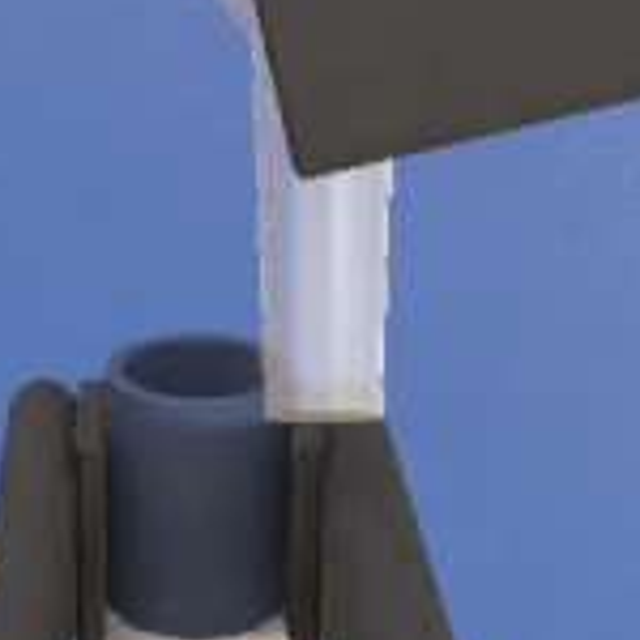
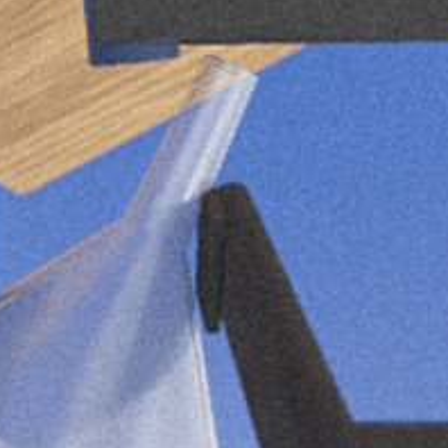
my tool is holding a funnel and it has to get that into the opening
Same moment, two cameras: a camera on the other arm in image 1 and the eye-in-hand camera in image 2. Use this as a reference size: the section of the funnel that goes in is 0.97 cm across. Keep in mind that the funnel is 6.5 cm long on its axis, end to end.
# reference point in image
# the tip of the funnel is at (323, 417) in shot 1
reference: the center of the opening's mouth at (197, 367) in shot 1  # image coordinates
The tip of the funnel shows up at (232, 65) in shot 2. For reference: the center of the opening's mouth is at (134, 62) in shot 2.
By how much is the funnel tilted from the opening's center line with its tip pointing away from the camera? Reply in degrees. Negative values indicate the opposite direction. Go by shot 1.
-30
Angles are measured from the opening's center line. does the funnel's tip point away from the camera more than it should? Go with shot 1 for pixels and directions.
no
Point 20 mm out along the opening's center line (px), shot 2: (148, 197)
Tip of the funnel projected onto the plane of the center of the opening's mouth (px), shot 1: (321, 445)
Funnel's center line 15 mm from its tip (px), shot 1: (323, 196)
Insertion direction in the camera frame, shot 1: [0.00, 0.91, 0.42]
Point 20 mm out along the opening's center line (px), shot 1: (200, 101)
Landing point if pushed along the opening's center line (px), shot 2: (230, 50)
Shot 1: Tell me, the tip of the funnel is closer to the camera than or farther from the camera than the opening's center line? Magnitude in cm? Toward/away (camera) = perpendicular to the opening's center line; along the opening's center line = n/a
Closer, 1.3 cm
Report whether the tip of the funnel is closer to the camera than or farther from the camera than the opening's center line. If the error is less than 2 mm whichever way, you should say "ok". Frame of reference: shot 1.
Closer
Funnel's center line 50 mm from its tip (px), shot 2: (83, 385)
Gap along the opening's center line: 0.2 cm
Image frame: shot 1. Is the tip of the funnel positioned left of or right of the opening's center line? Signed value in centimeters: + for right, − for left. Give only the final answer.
0.9
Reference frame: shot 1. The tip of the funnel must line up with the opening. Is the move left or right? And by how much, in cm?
Left, 0.9 cm
